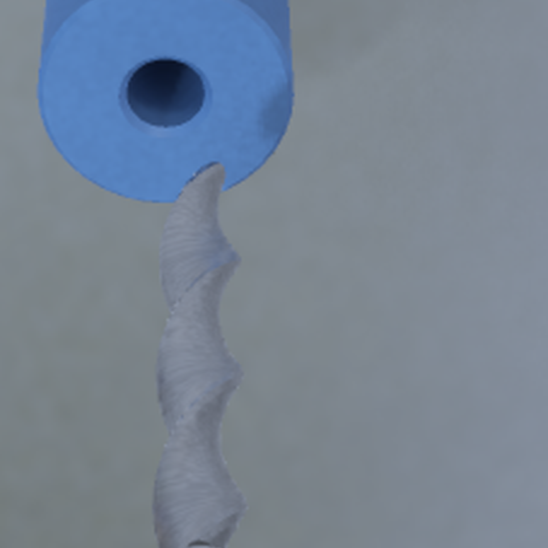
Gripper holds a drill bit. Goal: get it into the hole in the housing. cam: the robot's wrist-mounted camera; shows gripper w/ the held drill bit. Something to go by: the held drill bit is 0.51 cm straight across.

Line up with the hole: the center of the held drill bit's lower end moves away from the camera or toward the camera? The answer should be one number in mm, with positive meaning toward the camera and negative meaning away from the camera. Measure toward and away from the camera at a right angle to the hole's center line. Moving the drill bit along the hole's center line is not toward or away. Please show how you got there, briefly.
Leading end at [200, 193], hole at [165, 97]
Gap along the axis ≈ 12.5 mm
Pushed straight in, it lands at [200, 95]
Its miss has a component of 2.5 px toward the camera
Scale that way ≈ 12.83 px/mm
Offset = 2.5 / 12.83 = 0.2 mm
=> -0.2
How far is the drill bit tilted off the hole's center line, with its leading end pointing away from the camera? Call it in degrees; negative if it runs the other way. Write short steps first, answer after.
If it were straight, the drill bit would be seen about 32° from end-on
It's seen about 29° from end-on
Its back end leans 32 - 29 = 3° toward the camera, so its leading end points away from the camera
=> 3
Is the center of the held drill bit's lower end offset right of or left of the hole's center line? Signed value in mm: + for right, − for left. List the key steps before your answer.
Leading end at [200, 193], hole at [165, 97]
Gap along the axis ≈ 12.5 mm
Pushed straight in, it lands at [200, 95]
Its miss has a component of 34.7 px right
Scale that way ≈ 14.73 px/mm
Offset = 34.7 / 14.73 = 2.4 mm
=> 2.4
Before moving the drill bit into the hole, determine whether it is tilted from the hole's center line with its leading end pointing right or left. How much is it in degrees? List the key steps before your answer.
Leading end at [200, 193]
30 mm back along its center line: [200, 460]
If it were straight, that would be at [200, 482]
The difference has a component of 0.4 px left
At about 18.23 px/mm, that's 0.4 / 18.23 = 0.0 mm
Its back end leans asin(0.0 / 30) = 0° that way
=> 0°
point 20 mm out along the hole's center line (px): [162, 259]
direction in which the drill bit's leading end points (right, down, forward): [0.00, -0.54, 0.84]
